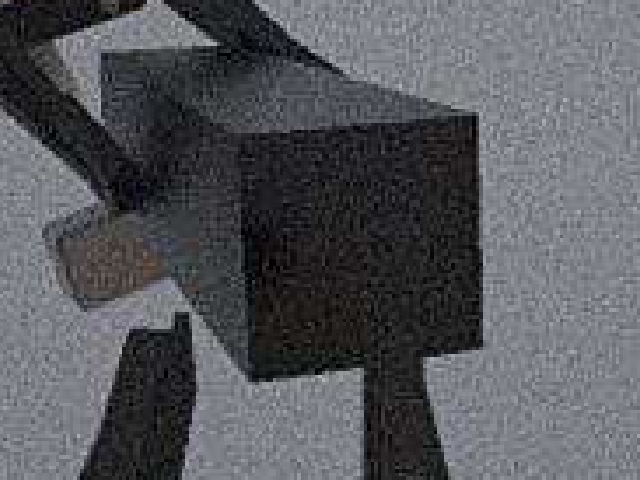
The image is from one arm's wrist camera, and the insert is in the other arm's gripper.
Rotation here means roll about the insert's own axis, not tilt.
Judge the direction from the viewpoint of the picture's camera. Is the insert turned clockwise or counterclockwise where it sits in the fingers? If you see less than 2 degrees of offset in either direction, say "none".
clockwise
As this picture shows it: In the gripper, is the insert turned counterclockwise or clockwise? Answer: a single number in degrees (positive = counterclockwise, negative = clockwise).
-16
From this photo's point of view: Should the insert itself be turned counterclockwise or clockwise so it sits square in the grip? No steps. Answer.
counterclockwise
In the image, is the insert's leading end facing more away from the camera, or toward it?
toward
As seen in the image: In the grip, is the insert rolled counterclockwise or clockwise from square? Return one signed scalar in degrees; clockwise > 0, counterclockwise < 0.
16
